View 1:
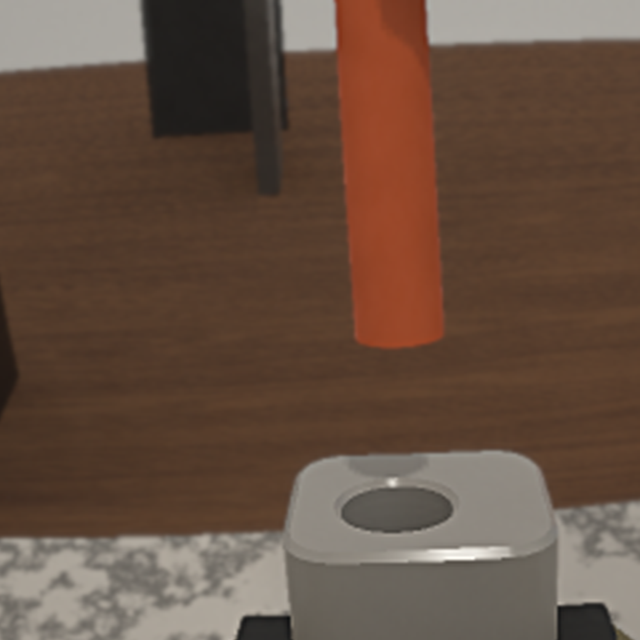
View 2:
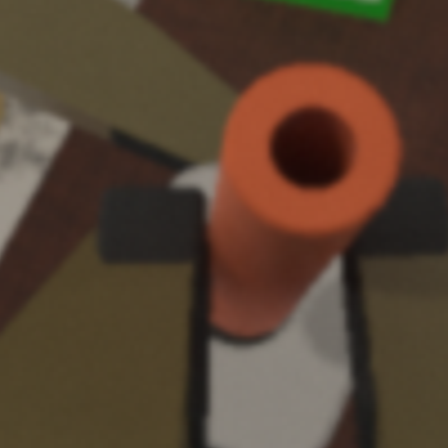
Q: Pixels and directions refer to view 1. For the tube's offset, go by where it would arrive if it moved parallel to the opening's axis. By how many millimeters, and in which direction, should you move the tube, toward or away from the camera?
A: 1 mm toward the camera

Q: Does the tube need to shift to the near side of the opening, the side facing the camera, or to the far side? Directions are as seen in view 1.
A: near

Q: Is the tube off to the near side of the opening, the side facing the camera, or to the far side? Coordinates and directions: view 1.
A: far

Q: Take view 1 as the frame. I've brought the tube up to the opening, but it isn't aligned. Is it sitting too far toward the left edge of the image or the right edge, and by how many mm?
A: The right edge, 1 mm

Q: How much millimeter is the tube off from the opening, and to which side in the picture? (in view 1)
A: 1 mm to the right

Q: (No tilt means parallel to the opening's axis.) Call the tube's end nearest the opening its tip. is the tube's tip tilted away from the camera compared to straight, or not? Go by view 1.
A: no

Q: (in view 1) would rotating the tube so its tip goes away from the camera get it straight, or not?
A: yes

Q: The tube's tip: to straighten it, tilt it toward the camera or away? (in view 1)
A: Away, by 2°.
